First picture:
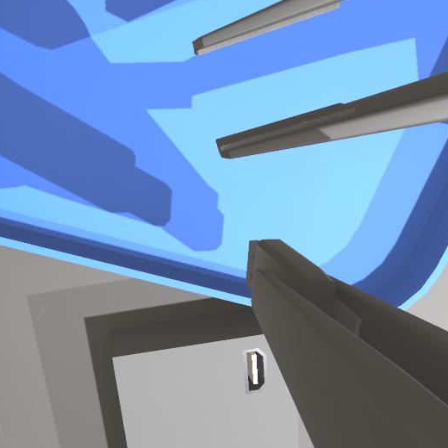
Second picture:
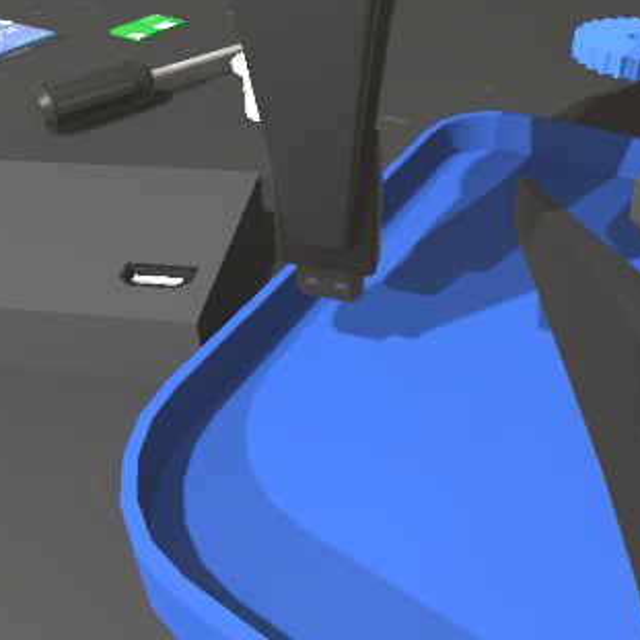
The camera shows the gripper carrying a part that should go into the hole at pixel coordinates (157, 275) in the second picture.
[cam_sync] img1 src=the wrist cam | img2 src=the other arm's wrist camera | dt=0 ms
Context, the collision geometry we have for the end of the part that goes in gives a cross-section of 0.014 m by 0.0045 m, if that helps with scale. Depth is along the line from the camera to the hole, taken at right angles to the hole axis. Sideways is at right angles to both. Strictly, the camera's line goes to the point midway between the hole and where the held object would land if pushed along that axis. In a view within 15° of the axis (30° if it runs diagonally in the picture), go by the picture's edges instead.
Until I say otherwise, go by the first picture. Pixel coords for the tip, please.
(254, 262)
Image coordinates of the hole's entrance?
(255, 370)
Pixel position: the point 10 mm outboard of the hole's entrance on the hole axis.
(266, 389)
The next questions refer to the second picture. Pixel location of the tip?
(329, 291)
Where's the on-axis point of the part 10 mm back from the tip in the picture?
(328, 254)
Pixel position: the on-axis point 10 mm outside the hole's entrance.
(150, 239)
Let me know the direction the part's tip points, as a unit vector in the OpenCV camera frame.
[0.02, 0.86, 0.51]
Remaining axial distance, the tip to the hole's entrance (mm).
0.3 mm
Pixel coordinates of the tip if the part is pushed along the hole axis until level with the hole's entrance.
(329, 292)
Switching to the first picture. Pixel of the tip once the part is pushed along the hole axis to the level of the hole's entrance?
(254, 261)
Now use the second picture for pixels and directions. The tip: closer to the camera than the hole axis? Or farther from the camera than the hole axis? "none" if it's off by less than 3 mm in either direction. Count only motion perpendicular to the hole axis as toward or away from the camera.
Closer
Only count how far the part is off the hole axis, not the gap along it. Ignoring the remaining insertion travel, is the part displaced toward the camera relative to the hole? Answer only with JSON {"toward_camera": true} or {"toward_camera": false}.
{"toward_camera": true}
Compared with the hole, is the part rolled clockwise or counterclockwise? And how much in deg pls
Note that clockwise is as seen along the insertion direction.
8 degrees clockwise
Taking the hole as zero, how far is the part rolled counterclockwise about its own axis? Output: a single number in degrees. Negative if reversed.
-8
